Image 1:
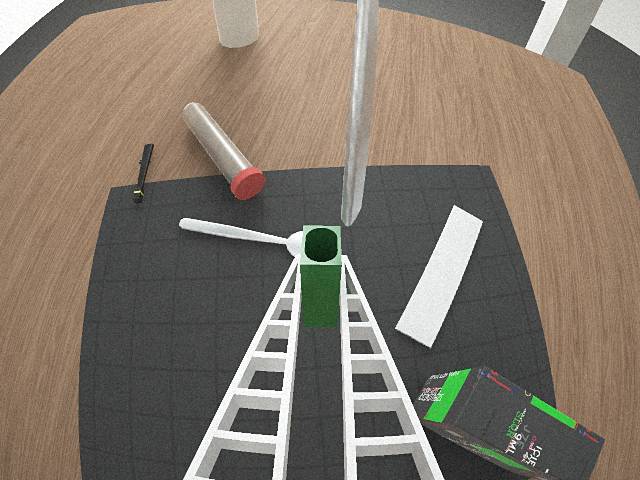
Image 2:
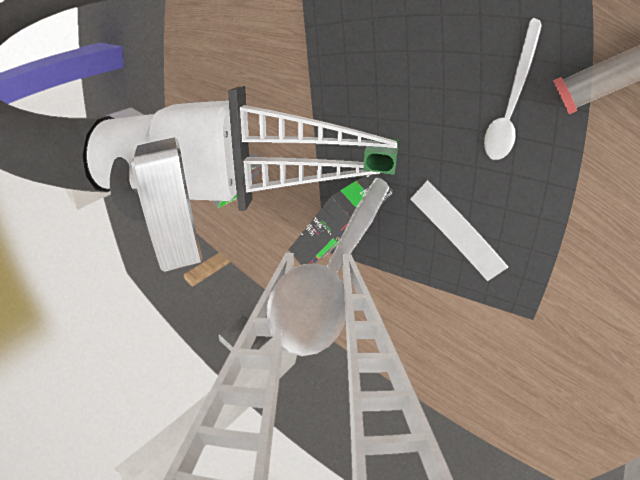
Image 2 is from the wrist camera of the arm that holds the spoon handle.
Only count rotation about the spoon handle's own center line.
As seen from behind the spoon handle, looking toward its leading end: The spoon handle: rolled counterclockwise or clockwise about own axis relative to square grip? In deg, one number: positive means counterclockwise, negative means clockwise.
-29
